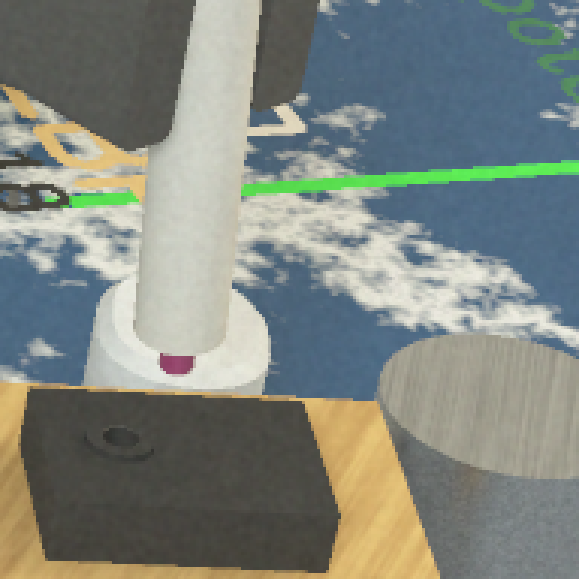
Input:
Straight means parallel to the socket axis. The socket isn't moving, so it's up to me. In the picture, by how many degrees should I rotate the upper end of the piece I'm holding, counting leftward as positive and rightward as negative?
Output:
-5°
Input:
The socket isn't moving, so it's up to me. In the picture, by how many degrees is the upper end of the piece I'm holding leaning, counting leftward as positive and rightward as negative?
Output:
5°
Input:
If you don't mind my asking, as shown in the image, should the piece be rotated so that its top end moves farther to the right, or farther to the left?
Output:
Its top end should move 5° farther to the right.
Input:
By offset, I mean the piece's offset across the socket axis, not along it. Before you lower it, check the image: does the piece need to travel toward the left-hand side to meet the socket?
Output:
Yes
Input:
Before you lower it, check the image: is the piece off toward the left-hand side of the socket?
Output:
No
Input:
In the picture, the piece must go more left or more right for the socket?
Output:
More left
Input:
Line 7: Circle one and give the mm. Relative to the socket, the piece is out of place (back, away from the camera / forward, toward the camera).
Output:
Forward, toward the camera, 6 mm
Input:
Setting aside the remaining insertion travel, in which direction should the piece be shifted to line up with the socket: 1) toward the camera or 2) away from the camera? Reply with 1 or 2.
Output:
2
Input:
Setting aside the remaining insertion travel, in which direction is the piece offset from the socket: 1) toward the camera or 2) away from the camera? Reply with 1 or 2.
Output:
1
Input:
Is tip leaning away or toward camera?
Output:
away
